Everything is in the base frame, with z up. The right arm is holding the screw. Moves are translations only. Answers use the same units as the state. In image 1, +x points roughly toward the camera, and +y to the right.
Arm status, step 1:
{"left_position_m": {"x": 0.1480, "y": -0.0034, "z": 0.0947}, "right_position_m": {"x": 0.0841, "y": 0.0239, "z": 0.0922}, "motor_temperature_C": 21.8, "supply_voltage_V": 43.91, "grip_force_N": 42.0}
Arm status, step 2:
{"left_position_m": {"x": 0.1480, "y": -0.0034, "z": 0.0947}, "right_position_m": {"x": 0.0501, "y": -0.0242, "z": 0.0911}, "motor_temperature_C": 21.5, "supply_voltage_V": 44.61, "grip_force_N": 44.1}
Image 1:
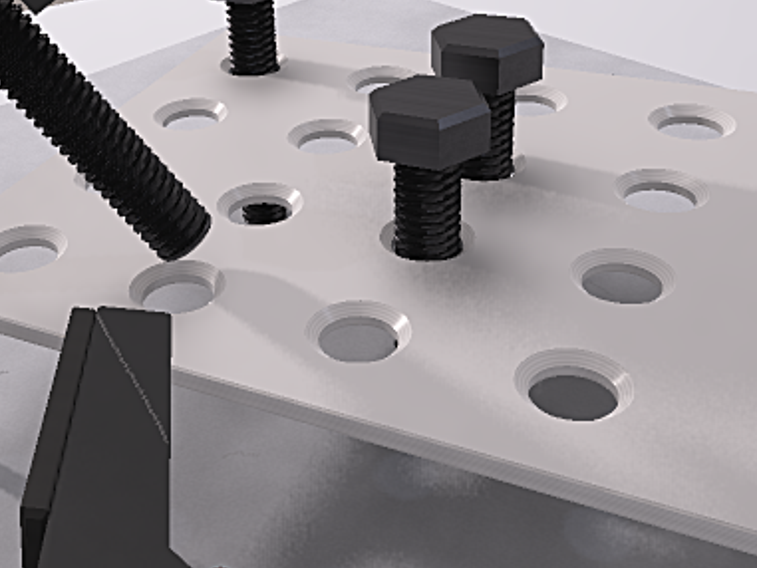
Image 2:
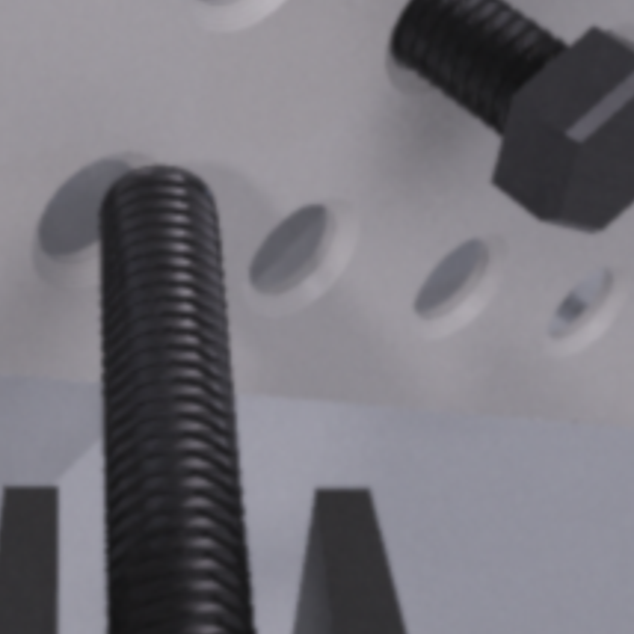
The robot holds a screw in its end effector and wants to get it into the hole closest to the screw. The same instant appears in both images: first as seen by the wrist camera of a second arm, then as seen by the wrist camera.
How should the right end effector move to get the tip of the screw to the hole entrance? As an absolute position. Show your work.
Now at {"x": 0.0501, "y": -0.0242, "z": 0.0911}
Move by {"x": 0.0053, "y": -0.0021, "z": -0.0063}
x: 0.0501 + 0.0053 = 0.0554
y: -0.0242 - 0.0021 = -0.0263
z: 0.0911 - 0.0063 = 0.0848
Answer: {"x": 0.0554, "y": -0.0263, "z": 0.0848}
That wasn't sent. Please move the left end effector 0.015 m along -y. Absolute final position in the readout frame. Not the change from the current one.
{"x": 0.1480, "y": -0.0184, "z": 0.0947}
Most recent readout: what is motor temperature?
21.5 C
